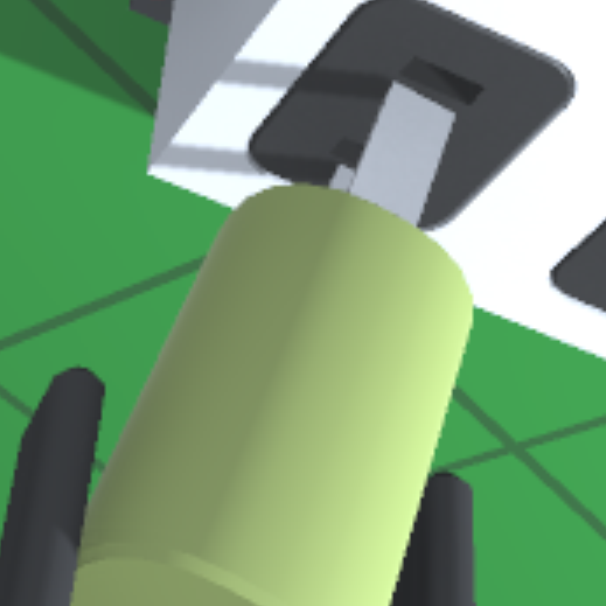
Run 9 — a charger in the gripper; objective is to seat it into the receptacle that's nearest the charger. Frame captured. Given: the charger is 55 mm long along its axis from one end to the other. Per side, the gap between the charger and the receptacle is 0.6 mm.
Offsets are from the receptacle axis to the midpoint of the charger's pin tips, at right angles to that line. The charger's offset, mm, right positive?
-1.1 mm
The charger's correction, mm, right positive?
1.1 mm
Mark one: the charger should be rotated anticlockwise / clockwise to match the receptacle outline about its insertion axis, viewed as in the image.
clockwise
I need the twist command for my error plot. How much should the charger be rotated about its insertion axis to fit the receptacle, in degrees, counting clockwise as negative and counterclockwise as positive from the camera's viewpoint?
-7°
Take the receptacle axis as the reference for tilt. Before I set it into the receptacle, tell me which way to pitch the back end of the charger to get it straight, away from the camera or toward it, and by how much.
Away from the camera by 5°
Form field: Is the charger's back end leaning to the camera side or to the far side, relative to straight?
The back end leans 5° to the camera side.
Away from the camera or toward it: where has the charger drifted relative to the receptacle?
Away from it
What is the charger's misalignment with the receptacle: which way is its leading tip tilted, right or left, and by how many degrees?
Right, 14 degrees
